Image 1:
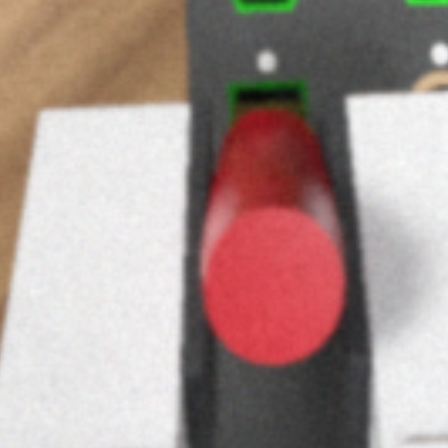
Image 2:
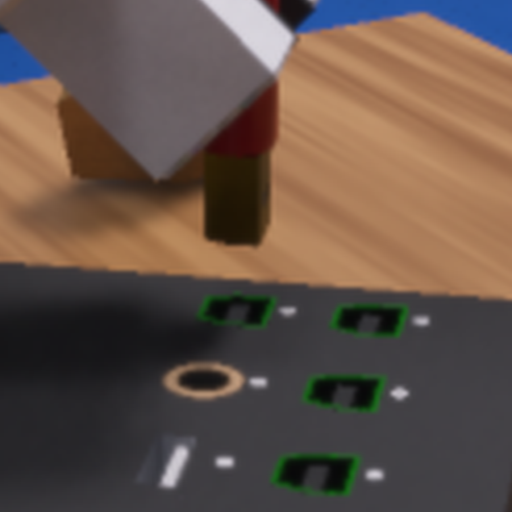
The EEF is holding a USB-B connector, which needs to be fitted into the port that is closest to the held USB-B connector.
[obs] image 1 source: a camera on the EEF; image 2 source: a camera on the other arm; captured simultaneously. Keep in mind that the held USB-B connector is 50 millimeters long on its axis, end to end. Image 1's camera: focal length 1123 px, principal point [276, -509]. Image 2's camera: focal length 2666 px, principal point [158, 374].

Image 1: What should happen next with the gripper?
It's lined up and straight, so guide it straight in.
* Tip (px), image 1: [269, 139]
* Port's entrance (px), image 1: [268, 122]
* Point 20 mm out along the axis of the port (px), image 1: [269, 158]
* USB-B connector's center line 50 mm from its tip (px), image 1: [273, 282]
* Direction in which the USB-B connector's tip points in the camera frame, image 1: [-0.01, 0.34, 0.94]
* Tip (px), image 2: [236, 233]
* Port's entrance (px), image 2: [236, 309]
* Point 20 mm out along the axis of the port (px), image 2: [236, 161]
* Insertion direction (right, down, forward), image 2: [0.01, 0.91, 0.42]
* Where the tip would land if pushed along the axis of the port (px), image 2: [236, 309]
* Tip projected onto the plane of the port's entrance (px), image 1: [268, 122]
